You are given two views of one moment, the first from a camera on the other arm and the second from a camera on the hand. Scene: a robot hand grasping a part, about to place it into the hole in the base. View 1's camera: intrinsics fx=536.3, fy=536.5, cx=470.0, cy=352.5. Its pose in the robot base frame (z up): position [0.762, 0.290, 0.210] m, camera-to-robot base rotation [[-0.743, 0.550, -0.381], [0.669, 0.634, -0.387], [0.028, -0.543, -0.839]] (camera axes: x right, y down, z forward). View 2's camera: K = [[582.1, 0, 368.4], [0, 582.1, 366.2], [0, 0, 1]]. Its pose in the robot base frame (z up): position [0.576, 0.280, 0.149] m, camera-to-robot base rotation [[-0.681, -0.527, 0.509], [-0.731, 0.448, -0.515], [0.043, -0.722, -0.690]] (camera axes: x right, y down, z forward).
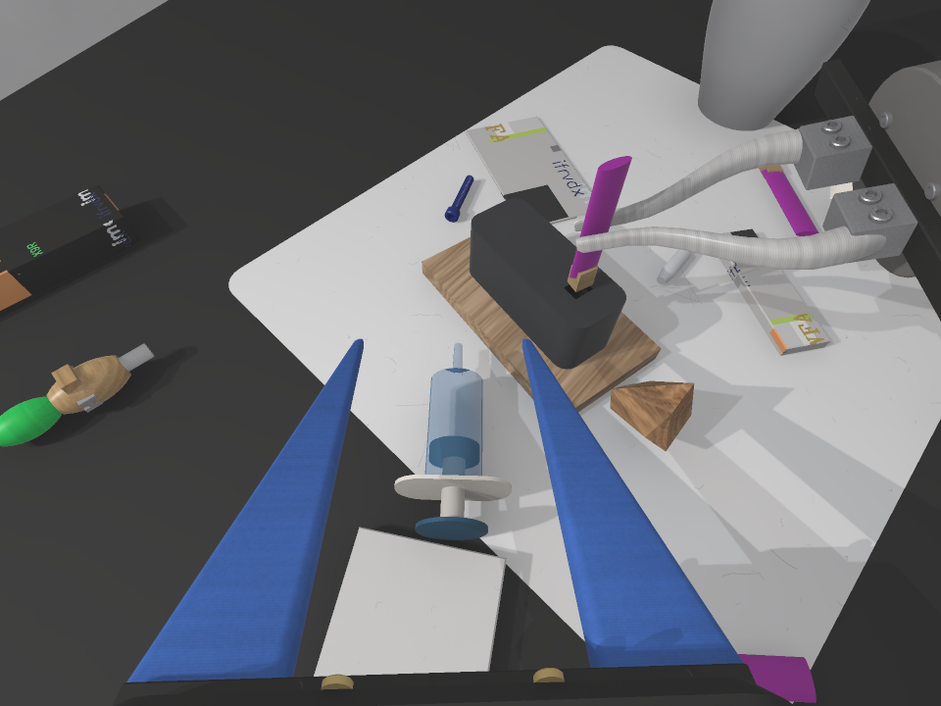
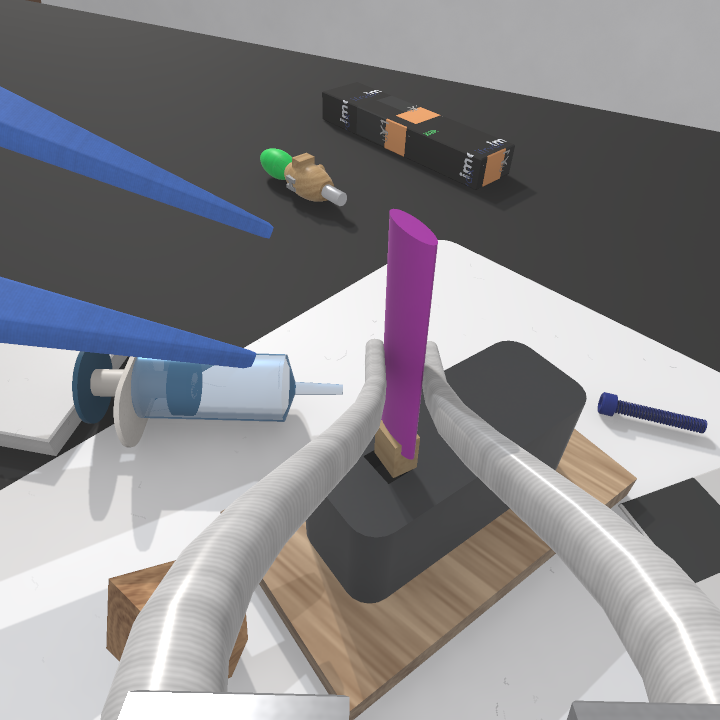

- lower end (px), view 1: (579, 283)
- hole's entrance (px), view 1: (578, 288)
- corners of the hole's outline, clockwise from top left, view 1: (563, 287), (580, 277), (593, 289), (575, 299)
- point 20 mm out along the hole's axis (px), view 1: (588, 254)
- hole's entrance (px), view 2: (388, 462)
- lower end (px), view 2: (395, 460)
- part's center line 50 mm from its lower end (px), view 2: (408, 279)
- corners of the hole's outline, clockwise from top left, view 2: (363, 456), (388, 441), (413, 468), (388, 484)
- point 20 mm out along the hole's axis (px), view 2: (394, 404)
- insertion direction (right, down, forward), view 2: [-0.04, 0.72, 0.69]
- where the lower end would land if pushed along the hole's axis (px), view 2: (394, 464)
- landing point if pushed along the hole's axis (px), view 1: (579, 285)

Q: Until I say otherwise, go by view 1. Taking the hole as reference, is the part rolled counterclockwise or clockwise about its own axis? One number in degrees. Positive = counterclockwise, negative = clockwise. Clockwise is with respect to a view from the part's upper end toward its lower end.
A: -8

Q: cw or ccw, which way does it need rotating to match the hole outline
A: ccw

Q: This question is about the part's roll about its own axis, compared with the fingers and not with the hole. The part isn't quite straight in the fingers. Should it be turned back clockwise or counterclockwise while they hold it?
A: It should be turned back clockwise, 30 degrees.

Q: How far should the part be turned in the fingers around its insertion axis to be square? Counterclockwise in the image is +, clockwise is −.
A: -30°

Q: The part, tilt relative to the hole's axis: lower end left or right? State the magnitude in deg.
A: 0 degrees

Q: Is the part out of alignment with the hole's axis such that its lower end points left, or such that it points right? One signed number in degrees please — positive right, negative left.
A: 0

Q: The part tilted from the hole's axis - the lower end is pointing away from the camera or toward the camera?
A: away

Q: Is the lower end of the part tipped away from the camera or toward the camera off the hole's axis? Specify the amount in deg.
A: away, 2 degrees

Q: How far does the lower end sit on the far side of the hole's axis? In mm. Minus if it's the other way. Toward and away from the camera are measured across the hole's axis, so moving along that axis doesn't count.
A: 1.5
